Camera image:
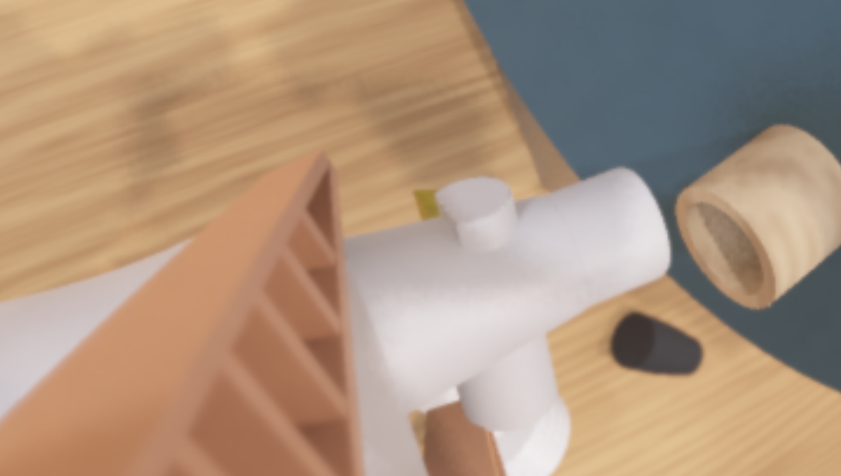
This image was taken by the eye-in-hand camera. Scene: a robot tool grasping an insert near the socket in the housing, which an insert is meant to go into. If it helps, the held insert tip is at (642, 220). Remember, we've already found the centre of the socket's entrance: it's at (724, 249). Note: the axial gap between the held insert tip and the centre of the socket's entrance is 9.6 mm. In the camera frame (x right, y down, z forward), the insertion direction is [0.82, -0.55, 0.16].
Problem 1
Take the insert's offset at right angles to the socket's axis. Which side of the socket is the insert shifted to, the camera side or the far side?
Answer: The camera side, 6.7 mm.

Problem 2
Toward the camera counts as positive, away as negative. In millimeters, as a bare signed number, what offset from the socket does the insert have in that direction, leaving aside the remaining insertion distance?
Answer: 6.7

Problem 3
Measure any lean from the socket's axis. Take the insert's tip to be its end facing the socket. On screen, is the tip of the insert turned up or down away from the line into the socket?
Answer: down

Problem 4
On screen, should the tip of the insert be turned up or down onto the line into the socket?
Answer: up

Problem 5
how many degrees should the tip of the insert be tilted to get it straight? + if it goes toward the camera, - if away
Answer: -4°

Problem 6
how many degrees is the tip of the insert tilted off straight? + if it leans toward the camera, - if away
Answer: +4°
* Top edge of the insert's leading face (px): (620, 170)
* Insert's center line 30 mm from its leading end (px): (389, 320)
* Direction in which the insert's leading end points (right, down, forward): [0.93, -0.36, 0.06]
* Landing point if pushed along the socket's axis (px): (703, 176)
